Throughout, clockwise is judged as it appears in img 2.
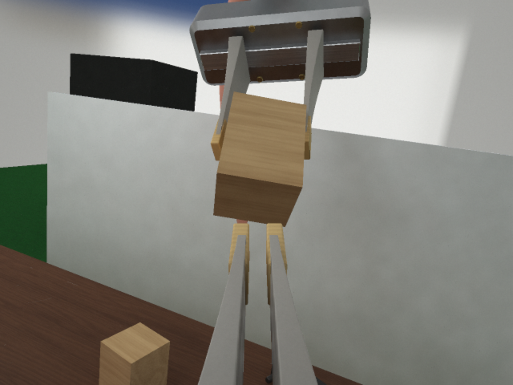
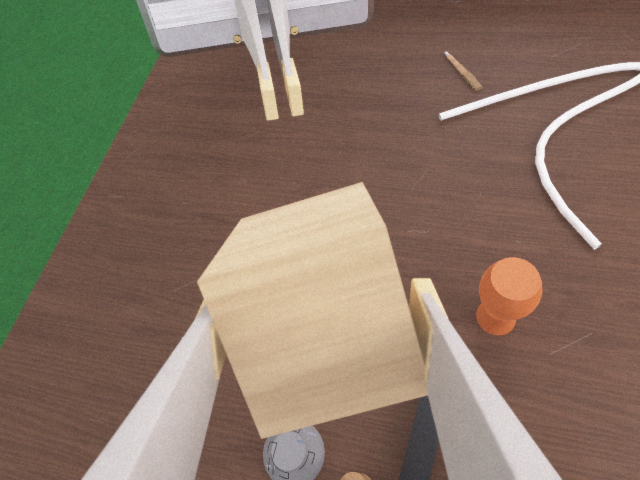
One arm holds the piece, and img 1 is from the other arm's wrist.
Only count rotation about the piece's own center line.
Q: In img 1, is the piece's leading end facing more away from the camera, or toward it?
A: toward
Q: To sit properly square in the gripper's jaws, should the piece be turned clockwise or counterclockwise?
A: clockwise
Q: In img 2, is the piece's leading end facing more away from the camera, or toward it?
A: away
